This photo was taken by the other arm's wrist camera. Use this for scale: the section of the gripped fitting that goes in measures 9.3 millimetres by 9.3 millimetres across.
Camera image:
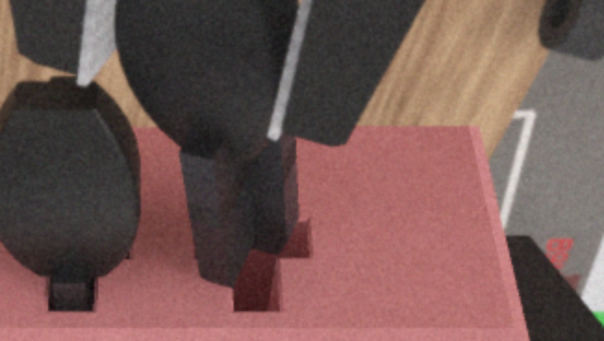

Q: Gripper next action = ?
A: Swing the gripped fitting's back end 8° right, pivoting on its tip. Twist it 24° counterclockwise, as seen from its back end. Move the gripped fitting 1.8 mm right. Then guide it straight in.
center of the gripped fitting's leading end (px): [235, 255]
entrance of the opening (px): [254, 263]
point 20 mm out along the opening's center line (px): [273, 105]
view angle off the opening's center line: 38°
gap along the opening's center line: 0.6 mm
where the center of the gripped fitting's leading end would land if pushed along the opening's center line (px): [235, 258]
